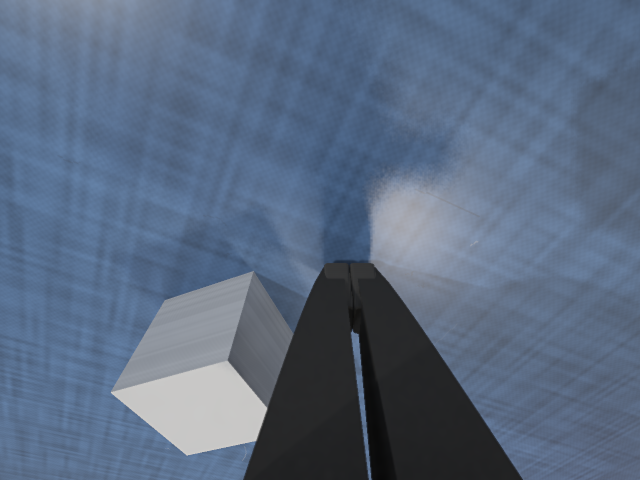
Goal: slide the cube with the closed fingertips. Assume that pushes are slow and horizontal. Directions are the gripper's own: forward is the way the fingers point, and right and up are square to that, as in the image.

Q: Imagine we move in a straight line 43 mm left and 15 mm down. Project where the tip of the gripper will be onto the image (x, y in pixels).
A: [244, 303]

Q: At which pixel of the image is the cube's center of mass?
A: [221, 360]

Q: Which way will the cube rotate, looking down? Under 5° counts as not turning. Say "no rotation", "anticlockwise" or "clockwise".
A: anticlockwise

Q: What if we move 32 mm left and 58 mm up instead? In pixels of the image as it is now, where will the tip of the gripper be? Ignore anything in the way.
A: [249, 122]

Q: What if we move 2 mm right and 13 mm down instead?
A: [353, 299]
